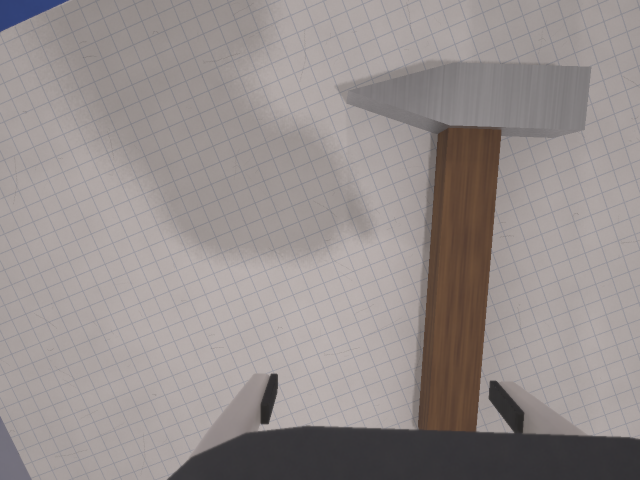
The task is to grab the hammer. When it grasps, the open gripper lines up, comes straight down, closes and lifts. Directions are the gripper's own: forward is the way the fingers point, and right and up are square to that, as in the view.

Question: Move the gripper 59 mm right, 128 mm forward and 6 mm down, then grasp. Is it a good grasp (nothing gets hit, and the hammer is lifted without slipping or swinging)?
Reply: No.

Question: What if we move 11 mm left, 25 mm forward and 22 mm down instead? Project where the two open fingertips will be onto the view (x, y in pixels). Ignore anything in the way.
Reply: (256, 409) and (428, 415)

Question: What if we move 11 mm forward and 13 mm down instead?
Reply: (282, 406) and (473, 412)

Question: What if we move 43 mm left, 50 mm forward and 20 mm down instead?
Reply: (189, 372) and (335, 376)

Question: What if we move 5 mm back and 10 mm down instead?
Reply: (275, 423) and (492, 431)
